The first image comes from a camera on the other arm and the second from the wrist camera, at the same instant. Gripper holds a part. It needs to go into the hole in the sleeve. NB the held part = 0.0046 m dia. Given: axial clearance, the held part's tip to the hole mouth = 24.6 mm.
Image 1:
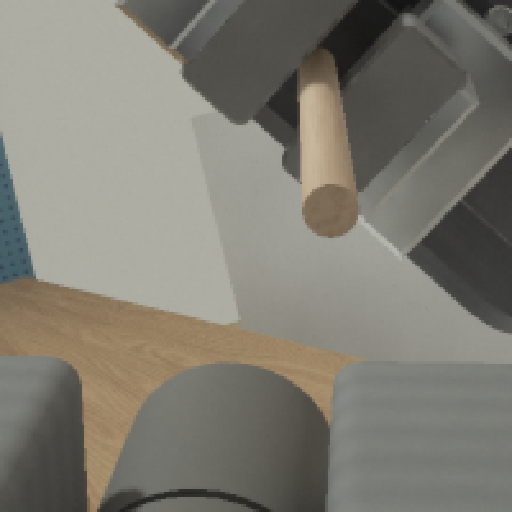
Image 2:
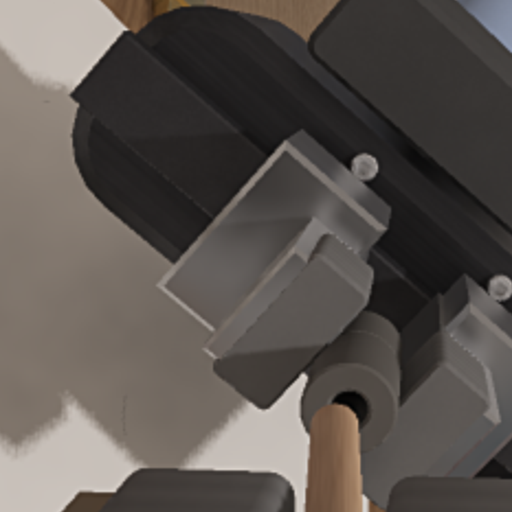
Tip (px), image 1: (331, 211)
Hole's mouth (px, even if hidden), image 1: (232, 455)
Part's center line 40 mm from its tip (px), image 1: (317, 78)
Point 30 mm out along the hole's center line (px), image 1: (272, 265)
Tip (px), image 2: (334, 426)
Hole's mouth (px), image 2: (348, 410)
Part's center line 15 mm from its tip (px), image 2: (333, 500)
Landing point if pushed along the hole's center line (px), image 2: (353, 345)
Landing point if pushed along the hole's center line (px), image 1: (319, 349)
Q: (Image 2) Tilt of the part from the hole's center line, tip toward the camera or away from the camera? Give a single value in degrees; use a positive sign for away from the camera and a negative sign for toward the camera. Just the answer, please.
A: 1
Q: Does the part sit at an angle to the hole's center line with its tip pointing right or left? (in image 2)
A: Left
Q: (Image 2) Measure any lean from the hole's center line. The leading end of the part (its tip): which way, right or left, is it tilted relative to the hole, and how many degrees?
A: Left, 5°
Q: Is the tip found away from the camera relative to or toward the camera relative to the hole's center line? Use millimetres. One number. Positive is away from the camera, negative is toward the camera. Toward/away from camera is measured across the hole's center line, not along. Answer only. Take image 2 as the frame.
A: -8.6
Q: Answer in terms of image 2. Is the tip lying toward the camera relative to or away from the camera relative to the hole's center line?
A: Toward
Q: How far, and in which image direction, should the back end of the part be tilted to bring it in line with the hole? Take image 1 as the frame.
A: 4° to the right
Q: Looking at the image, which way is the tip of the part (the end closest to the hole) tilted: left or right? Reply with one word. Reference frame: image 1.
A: right
